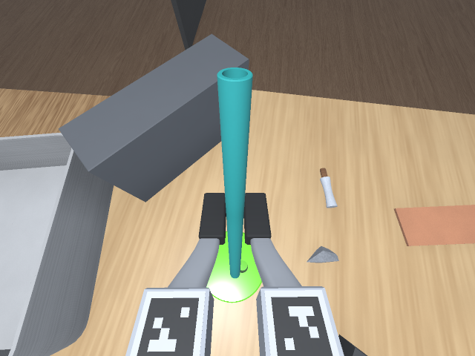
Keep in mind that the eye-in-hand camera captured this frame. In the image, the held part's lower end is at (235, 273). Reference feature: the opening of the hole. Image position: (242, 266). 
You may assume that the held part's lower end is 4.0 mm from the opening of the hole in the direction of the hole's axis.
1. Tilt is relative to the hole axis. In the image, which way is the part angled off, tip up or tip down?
Tip down

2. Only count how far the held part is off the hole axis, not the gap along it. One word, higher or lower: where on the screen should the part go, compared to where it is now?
higher

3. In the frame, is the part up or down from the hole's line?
It's down from the line in the frame.

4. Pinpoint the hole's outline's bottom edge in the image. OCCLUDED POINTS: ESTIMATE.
(242, 272)

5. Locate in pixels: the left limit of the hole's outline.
(236, 266)

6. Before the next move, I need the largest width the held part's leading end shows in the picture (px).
11

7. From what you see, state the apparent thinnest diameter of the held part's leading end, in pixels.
10

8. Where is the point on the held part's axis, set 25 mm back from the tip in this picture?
(235, 261)

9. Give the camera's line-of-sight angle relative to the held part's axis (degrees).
16

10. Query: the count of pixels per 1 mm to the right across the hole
1.4

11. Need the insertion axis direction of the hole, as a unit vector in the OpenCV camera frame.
[0.03, 0.38, 0.93]

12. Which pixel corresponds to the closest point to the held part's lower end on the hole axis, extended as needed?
(242, 266)

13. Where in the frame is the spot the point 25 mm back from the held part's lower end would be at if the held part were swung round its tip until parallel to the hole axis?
(233, 276)

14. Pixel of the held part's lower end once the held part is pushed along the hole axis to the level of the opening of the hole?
(235, 272)
